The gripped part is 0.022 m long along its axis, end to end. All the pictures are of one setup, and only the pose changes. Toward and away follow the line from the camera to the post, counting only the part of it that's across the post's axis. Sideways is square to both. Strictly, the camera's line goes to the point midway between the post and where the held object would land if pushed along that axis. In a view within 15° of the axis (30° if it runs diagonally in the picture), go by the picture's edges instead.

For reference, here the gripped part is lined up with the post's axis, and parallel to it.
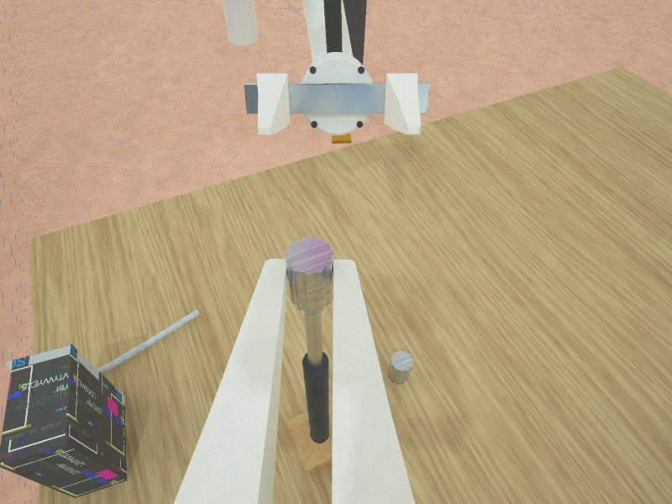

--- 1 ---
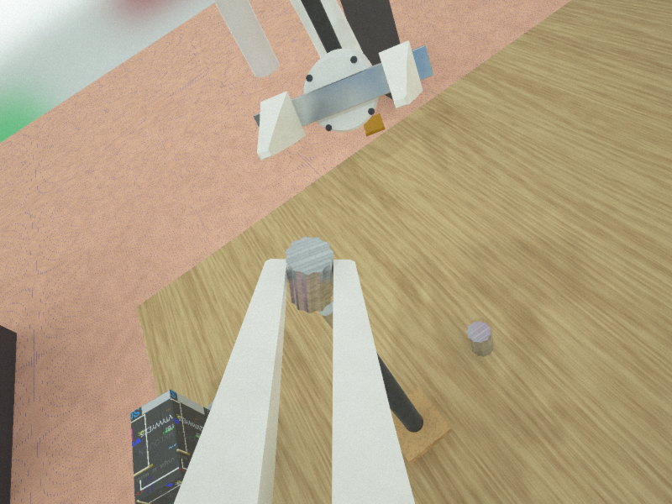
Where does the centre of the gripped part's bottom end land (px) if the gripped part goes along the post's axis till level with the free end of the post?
(325, 312)

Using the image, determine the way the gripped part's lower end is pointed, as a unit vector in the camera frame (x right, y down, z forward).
[-0.01, 0.63, 0.77]

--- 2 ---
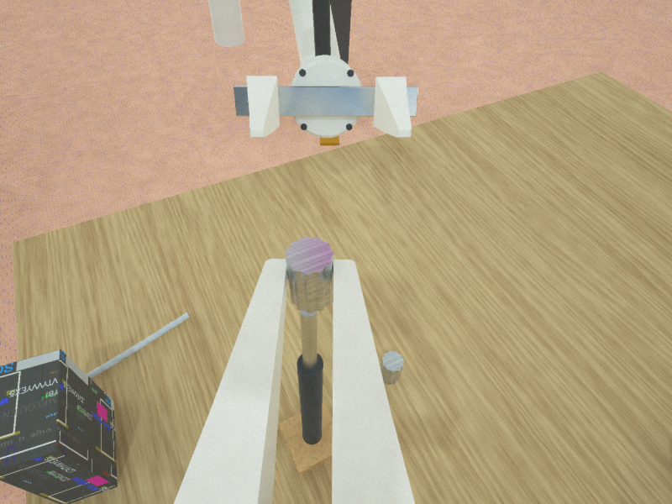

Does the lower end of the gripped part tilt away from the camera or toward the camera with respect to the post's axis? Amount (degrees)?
0°

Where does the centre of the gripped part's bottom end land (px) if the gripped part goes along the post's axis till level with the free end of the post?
(311, 309)

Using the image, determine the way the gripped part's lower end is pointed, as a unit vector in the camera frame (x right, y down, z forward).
[-0.01, 0.63, 0.77]

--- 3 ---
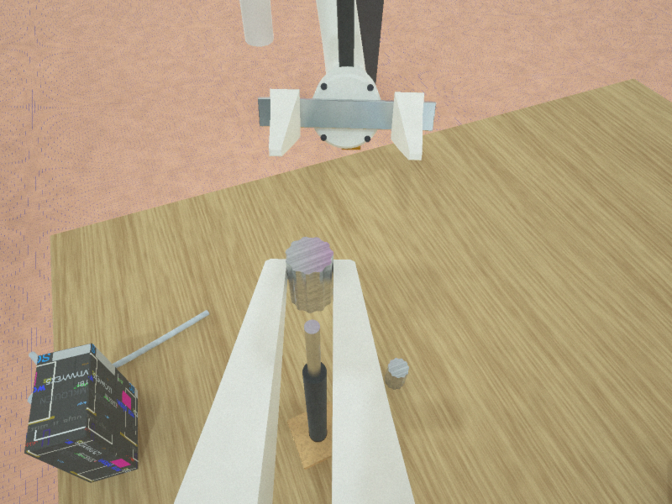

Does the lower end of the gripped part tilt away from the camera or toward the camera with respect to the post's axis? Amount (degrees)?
toward, 1°

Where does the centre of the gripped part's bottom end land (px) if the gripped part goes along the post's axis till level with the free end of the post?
(313, 331)

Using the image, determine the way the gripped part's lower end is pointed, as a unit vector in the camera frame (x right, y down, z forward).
[-0.01, 0.63, 0.77]

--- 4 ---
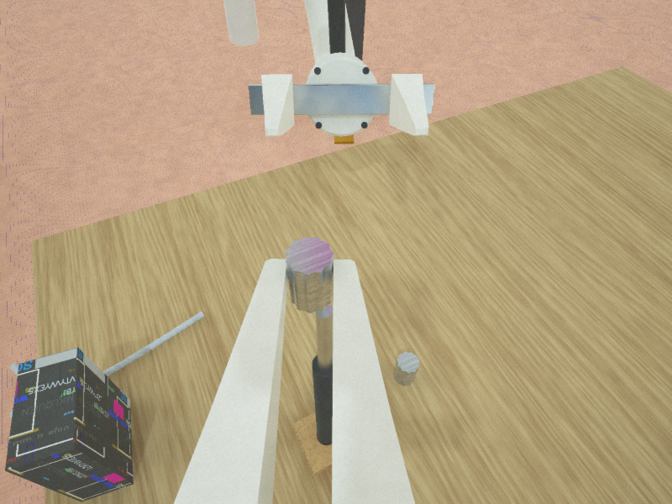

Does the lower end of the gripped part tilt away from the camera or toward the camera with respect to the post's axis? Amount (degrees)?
0°

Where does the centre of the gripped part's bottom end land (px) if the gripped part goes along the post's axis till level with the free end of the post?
(312, 307)

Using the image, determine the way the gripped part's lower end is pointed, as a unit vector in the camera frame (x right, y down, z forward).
[-0.01, 0.63, 0.77]

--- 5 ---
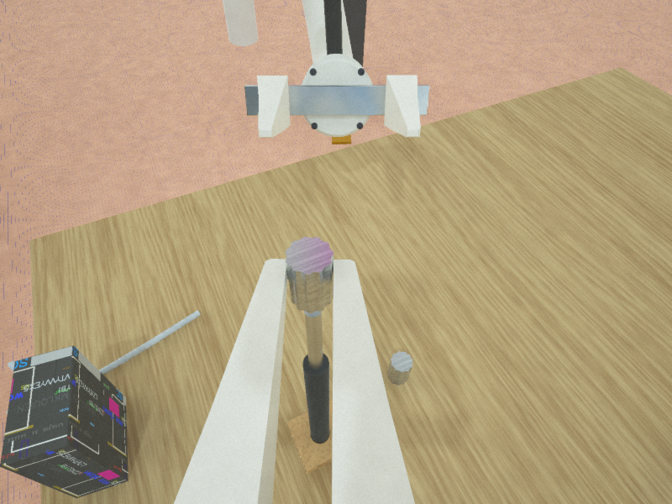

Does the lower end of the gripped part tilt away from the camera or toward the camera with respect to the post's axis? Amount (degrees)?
0°

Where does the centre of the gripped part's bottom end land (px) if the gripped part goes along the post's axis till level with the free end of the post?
(312, 309)

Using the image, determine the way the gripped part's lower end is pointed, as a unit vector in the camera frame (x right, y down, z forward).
[-0.01, 0.63, 0.77]

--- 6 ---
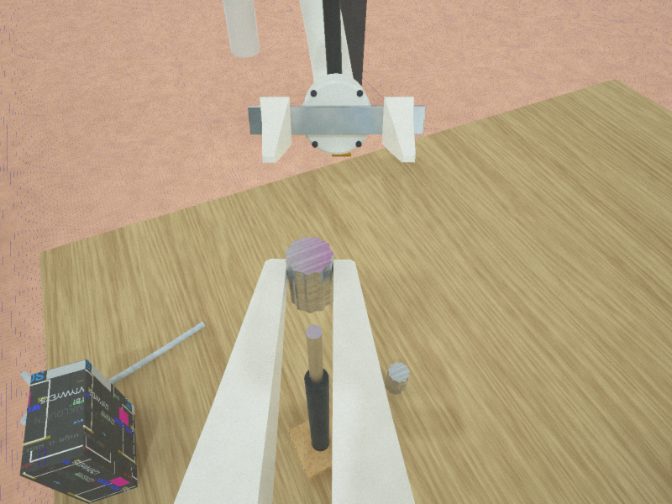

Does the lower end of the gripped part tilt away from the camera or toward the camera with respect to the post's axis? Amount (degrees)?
0°

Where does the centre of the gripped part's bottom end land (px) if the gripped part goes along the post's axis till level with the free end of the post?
(313, 331)

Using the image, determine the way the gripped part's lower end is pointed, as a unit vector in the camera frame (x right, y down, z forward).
[-0.01, 0.63, 0.77]
